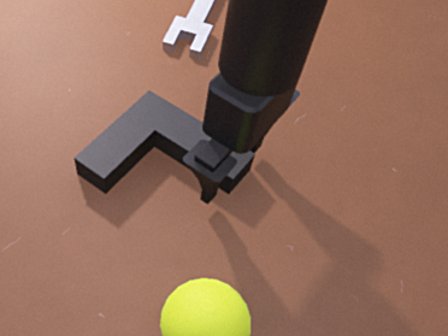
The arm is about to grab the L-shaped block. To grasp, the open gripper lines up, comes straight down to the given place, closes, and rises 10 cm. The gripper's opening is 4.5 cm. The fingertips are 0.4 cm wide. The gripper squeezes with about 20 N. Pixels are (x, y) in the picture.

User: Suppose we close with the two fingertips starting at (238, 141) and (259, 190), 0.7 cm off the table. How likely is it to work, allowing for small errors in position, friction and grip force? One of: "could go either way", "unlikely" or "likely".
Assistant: unlikely
